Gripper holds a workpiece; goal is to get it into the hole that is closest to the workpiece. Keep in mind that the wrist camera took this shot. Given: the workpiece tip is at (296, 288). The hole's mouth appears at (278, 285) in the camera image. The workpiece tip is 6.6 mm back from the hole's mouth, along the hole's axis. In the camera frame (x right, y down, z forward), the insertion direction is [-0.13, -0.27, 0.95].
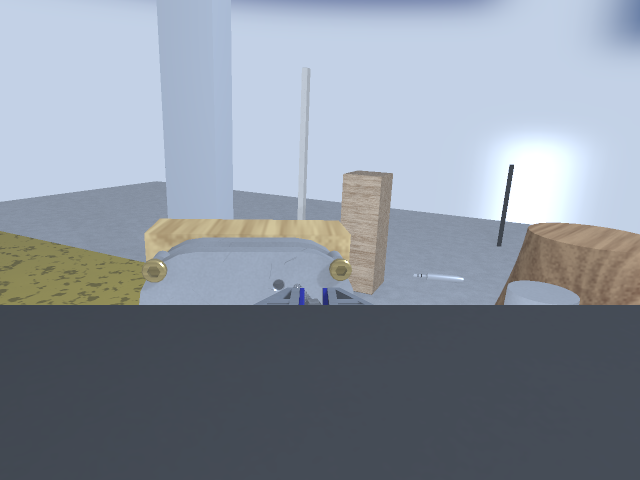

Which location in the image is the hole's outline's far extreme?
(279, 290)
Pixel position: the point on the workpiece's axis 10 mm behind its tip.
(305, 299)
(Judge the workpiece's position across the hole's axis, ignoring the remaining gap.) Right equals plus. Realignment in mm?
-5.3 mm
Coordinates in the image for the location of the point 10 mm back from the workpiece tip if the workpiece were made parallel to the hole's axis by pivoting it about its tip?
(300, 301)
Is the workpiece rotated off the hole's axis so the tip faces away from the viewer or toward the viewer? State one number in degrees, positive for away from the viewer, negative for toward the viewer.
1.4
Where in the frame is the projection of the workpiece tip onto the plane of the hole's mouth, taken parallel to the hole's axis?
(294, 280)
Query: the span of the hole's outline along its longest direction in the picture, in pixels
11 px
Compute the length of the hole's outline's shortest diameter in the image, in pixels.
10 px
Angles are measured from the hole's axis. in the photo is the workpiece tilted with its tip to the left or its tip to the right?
left
